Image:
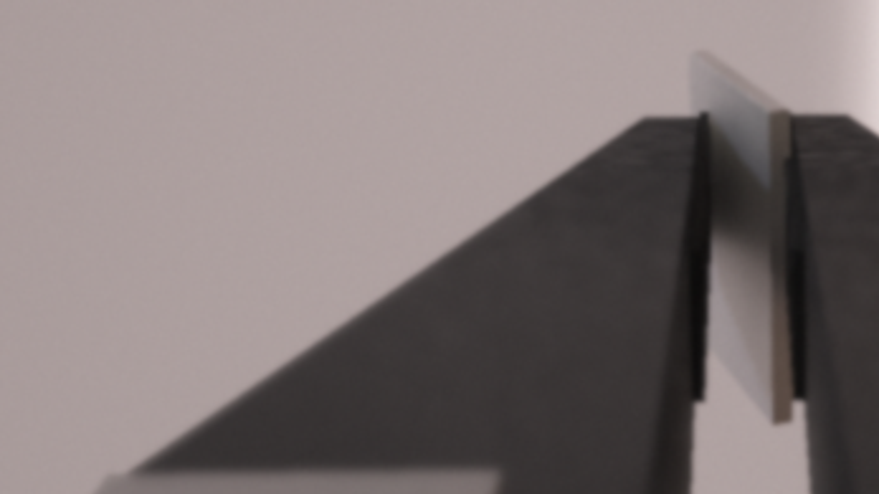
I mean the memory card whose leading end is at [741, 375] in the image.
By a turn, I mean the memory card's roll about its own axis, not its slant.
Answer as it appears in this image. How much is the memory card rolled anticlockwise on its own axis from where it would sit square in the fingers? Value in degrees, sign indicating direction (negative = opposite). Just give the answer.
+19
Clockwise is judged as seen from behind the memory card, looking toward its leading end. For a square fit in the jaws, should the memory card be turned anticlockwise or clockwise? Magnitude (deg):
19° clockwise
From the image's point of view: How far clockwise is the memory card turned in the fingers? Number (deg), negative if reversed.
-19
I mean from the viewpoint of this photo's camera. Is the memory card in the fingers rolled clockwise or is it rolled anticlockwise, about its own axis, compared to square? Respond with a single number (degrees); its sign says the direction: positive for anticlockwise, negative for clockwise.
+19
